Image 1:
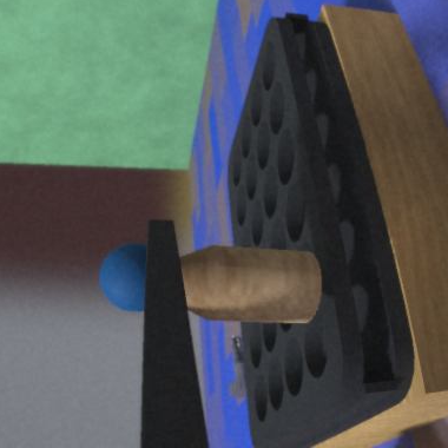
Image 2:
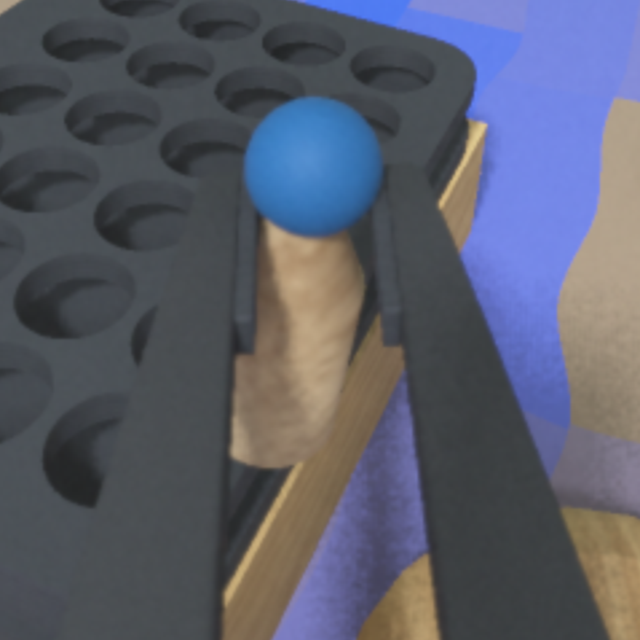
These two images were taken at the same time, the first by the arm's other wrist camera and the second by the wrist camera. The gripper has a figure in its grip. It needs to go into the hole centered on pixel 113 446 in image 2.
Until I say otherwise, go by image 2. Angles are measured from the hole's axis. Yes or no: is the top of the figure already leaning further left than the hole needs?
no
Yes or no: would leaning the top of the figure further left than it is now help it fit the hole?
yes
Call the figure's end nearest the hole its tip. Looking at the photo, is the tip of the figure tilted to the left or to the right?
To the left.
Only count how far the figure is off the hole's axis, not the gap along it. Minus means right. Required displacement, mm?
25 mm
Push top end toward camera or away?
away
